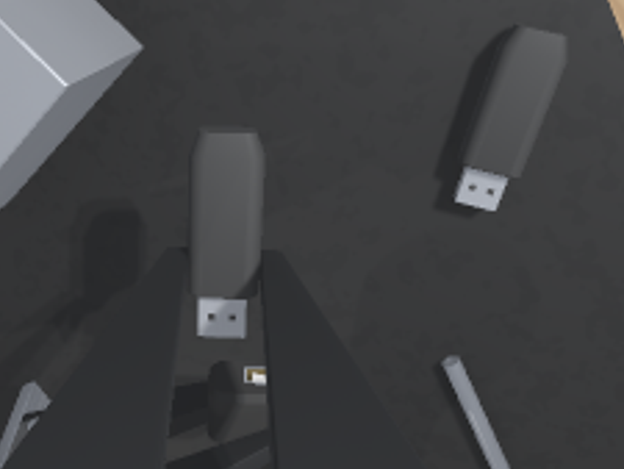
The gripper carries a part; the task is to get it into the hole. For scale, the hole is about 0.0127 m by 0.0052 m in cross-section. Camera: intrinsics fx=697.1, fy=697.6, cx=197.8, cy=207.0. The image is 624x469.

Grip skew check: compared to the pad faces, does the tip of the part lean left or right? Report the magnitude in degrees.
left, 0.1°
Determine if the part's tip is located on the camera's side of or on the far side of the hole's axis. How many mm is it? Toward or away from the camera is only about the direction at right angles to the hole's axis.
camera's side, 1 mm
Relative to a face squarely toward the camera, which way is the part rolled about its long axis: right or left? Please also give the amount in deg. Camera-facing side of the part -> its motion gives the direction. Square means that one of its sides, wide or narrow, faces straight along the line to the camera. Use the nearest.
0.0°
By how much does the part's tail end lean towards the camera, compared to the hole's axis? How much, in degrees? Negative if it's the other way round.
-8.7
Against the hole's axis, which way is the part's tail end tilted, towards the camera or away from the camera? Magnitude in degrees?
away, 8.7°
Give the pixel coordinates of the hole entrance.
[270, 375]
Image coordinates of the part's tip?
[221, 333]
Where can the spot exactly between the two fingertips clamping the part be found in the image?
[223, 254]
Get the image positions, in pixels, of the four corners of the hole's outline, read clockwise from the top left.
[246, 368], [293, 370], [295, 383], [246, 381]
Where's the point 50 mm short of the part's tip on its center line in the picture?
[227, 143]
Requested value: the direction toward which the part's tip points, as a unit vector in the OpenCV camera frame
[-0.02, 0.95, 0.30]
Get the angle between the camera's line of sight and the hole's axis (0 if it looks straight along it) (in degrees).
50.4°
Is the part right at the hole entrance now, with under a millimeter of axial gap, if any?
no
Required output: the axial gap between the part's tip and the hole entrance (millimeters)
14 mm
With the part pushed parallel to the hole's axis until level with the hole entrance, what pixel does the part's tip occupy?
[220, 376]
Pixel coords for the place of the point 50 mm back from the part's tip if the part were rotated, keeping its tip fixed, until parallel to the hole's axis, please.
[226, 153]
